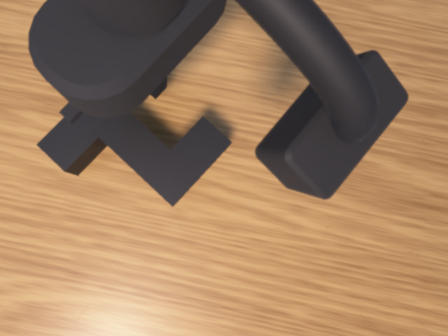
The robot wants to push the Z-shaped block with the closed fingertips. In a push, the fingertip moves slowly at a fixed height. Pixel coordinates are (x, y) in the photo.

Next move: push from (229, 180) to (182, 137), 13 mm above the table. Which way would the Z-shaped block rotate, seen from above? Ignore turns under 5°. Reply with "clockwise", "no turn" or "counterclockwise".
counterclockwise
